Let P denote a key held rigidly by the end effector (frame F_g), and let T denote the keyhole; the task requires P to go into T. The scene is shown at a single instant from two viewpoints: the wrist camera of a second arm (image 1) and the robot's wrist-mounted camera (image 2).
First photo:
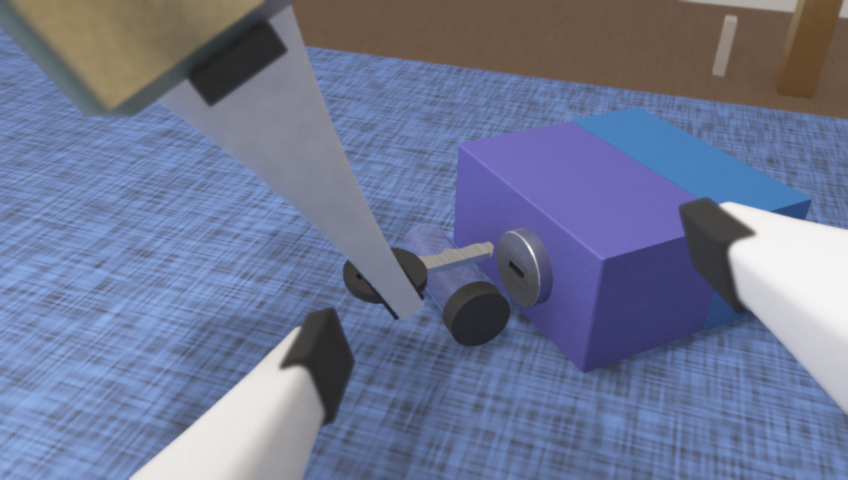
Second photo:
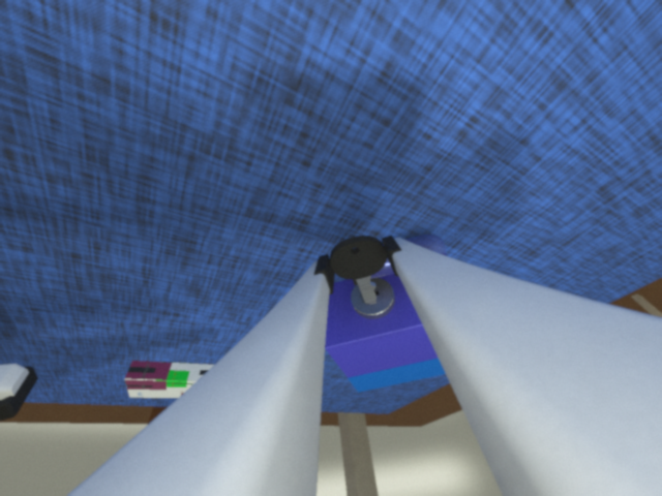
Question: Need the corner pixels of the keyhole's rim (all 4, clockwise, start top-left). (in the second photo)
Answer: (364, 294), (378, 291), (379, 294), (365, 298)
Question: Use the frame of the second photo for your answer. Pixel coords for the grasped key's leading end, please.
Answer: (373, 302)
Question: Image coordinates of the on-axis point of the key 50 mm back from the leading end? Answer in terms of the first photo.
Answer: (352, 283)
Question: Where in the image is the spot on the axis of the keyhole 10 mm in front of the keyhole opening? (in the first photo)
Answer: (492, 276)
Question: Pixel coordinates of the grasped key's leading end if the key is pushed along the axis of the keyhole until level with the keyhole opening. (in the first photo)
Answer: (519, 239)
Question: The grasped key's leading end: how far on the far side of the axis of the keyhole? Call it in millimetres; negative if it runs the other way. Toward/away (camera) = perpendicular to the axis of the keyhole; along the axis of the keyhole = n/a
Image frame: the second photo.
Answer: -12.2
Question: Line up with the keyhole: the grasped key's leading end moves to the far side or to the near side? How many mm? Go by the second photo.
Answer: Far side, 12.2 mm
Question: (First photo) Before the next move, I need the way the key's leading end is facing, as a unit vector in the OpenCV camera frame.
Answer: [0.89, -0.22, 0.39]
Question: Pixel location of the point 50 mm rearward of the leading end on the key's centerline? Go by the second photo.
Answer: (352, 242)
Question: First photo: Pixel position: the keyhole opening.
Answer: (516, 269)
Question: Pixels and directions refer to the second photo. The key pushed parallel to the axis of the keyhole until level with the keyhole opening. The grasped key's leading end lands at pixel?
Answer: (377, 311)
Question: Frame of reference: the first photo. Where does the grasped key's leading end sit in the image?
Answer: (491, 246)
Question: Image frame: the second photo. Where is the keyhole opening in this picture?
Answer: (371, 294)
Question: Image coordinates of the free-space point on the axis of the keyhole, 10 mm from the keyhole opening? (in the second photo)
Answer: (368, 285)
